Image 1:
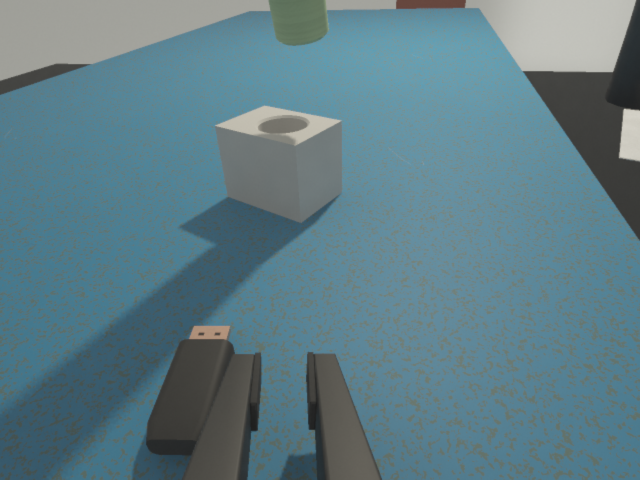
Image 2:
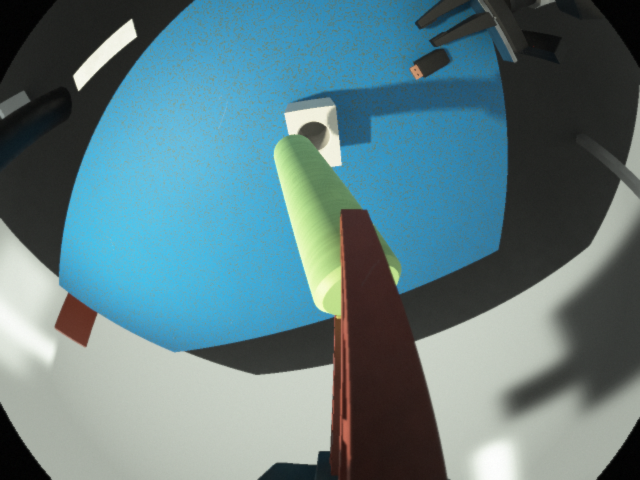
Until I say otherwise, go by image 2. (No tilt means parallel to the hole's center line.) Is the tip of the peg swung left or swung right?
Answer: It's swung left.
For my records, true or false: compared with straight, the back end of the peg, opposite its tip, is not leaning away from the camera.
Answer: True
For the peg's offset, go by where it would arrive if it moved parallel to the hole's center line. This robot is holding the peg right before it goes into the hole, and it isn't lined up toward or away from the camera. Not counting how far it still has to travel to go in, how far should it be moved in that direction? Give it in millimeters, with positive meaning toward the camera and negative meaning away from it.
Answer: -4 mm
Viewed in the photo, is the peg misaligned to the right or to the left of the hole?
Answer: Left
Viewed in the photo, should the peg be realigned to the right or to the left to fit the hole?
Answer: Right
